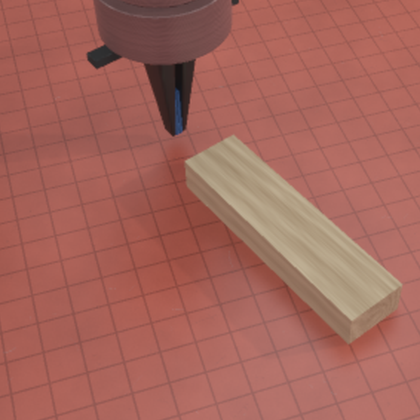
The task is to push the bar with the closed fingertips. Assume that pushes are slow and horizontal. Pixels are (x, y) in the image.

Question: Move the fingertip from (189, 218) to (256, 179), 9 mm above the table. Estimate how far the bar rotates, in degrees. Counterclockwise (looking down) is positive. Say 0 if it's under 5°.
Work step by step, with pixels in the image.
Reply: In the image, it goes mostly right.
The center of mass is at (286, 231).
The push's line passes above the center of mass.
Pushing right, above the center of mass, turns it clockwise.
Answer: -26
